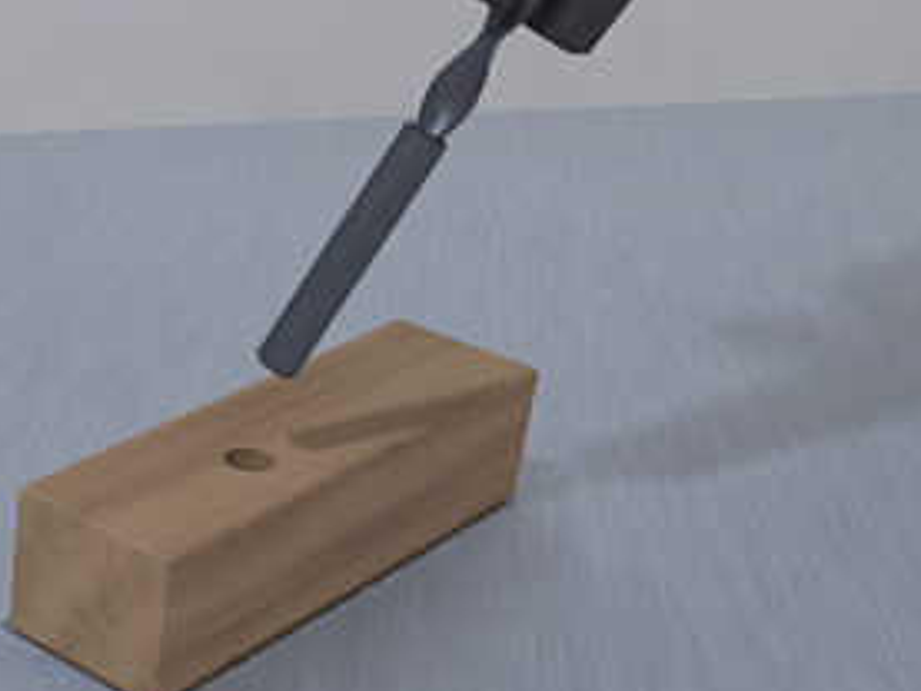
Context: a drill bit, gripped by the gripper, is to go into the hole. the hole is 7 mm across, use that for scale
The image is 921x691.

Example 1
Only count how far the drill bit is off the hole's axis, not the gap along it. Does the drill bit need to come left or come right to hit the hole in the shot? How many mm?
Left, 1.4 mm
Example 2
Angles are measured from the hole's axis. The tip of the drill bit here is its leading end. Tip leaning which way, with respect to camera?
Toward the camera.
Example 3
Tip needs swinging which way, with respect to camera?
Away from the camera.
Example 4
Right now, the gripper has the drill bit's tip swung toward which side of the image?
Left
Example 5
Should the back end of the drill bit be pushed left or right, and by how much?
Left, 25.0°
